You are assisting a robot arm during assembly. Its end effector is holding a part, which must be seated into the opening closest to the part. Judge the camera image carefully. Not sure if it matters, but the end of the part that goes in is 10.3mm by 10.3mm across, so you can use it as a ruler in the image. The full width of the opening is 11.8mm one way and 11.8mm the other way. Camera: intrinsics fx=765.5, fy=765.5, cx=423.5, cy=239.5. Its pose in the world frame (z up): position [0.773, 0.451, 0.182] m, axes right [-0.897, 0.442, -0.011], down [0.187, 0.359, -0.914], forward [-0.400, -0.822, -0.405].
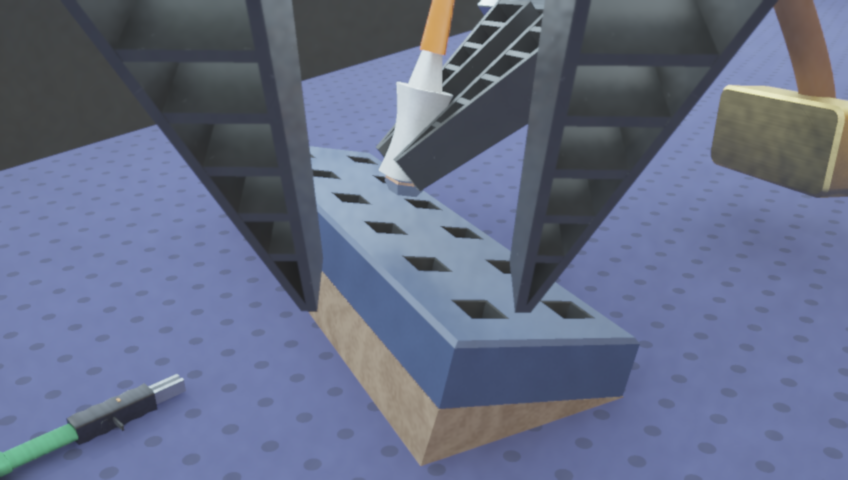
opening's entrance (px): (385, 227)

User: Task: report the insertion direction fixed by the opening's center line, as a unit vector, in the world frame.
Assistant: [0.25, 0.00, -0.97]
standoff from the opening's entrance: 13.2 mm

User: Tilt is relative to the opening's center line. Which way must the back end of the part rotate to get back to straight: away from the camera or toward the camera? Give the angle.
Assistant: Toward the camera, 3°

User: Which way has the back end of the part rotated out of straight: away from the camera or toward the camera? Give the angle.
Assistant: Away from the camera, 3°
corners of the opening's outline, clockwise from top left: (364, 221), (393, 223), (407, 234), (377, 232)
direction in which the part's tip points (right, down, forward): [-0.21, 0.95, 0.24]

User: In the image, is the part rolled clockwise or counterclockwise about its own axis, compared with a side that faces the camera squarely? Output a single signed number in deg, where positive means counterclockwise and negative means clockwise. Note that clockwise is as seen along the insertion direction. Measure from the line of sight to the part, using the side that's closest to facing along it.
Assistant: 28
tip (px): (402, 193)
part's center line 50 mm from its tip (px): (432, 50)
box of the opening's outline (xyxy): [364, 221, 407, 234]
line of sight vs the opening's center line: 73°

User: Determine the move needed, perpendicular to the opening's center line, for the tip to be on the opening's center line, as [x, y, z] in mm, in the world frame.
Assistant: [3.4, -0.2, 0.9]

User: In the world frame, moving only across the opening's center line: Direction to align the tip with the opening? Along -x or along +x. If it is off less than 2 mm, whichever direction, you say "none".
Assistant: +x

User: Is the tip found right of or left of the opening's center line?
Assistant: right

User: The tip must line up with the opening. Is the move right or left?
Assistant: left
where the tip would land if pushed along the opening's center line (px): (394, 228)
